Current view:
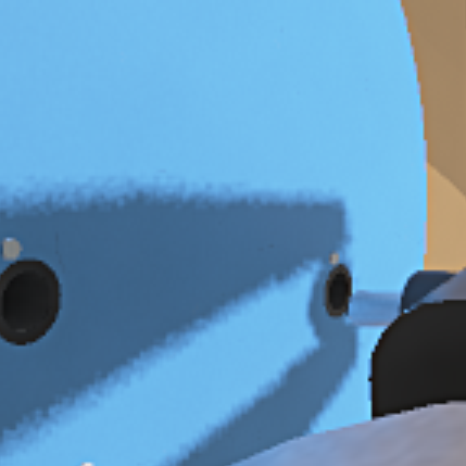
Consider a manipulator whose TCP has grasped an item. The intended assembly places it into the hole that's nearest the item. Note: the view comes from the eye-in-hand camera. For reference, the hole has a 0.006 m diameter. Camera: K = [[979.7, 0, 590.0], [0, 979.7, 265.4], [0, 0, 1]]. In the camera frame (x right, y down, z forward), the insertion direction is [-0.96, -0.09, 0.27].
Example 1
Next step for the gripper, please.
Swing the item's tail end 4.3° toward the bottom of the picture and 2.1° to the far side, pivoting on its tip. Shift the item 2.3 mm toward the top of the picture and 2.8 mm to the far side. Then guide it straight in.
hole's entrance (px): (338, 291)
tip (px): (353, 308)
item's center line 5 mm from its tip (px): (382, 309)
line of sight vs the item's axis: 59.2°
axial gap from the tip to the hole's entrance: 4.6 mm
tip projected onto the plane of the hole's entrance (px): (327, 305)
